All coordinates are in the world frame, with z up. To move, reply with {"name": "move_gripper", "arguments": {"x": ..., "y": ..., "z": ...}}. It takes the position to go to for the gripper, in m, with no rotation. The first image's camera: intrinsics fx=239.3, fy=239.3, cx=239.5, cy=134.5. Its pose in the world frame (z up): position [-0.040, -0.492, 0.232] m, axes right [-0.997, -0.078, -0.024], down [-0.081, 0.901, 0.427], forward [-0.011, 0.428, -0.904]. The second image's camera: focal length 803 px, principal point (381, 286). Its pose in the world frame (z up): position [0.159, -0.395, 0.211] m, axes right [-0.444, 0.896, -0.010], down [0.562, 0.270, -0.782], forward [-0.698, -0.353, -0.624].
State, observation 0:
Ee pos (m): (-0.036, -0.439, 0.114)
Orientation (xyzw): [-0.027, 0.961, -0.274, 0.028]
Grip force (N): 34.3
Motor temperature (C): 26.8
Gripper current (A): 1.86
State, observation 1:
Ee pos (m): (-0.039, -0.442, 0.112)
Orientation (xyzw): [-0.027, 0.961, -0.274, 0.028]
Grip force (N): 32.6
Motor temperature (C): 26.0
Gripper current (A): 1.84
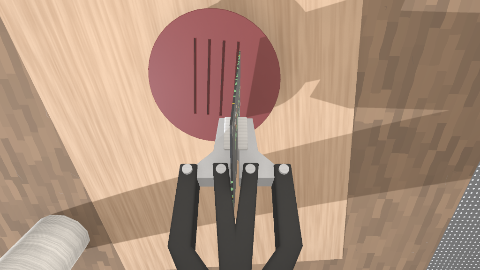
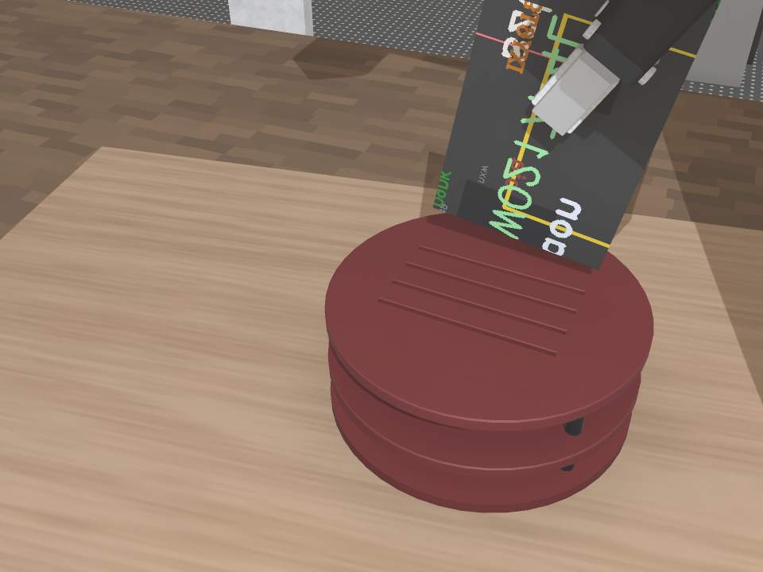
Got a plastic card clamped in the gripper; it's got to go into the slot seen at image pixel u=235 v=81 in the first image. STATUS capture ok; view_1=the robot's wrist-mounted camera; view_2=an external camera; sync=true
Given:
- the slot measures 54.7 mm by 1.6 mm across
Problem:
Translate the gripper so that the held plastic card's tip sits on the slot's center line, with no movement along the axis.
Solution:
{"name": "move_gripper", "arguments": {"x": -0.036, "y": -0.445, "z": 0.112}}
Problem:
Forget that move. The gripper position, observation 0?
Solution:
(-0.036, -0.439, 0.114)
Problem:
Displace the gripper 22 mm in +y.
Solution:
{"name": "move_gripper", "arguments": {"x": -0.039, "y": -0.420, "z": 0.112}}
